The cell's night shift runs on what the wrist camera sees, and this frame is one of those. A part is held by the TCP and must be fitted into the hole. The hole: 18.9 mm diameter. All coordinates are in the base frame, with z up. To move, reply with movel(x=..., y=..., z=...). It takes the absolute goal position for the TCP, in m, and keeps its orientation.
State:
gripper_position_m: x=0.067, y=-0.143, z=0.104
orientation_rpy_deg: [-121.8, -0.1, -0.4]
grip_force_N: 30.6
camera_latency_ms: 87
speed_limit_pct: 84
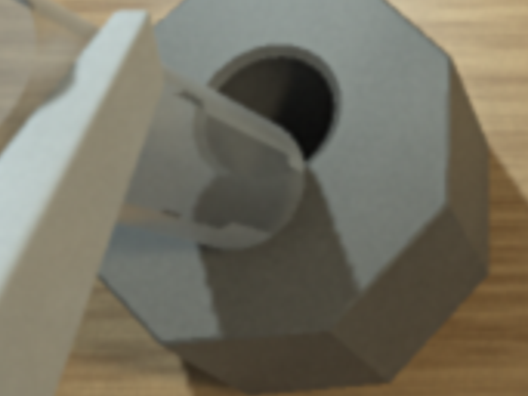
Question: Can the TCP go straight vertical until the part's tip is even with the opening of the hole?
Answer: movel(x=0.067, y=-0.143, z=0.101)
